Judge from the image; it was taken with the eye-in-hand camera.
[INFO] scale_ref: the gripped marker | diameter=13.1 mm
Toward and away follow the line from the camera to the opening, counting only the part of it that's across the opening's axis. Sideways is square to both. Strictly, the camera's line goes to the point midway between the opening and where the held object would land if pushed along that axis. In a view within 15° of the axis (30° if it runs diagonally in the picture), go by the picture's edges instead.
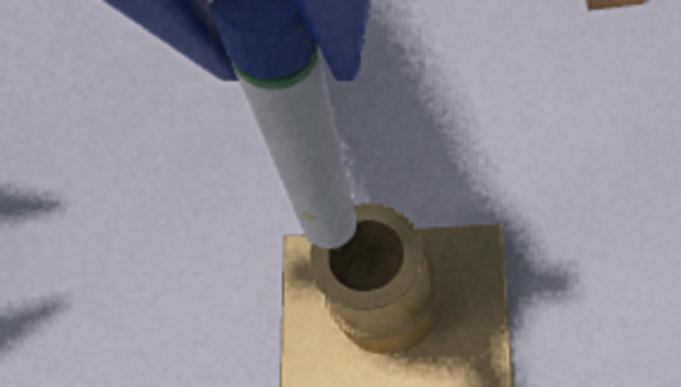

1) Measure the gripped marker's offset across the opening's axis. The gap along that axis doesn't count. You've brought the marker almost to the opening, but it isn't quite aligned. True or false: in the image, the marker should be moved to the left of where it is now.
False
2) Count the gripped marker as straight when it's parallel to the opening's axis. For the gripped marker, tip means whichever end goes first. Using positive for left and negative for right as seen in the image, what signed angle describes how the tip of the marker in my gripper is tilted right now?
4°
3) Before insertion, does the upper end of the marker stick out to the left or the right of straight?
right
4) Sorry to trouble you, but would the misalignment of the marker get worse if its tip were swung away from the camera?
Yes
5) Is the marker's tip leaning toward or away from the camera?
It's leaning away from the camera.
